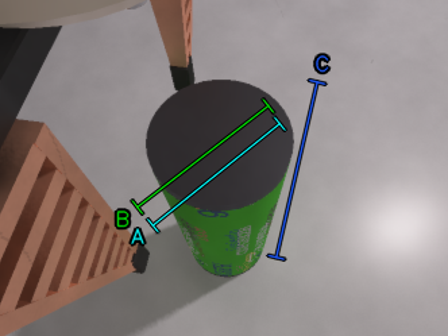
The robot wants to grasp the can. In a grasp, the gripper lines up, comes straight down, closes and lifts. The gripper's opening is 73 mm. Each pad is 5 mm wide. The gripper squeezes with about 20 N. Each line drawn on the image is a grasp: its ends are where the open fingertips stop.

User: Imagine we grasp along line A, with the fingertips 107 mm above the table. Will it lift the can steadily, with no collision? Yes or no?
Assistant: Yes
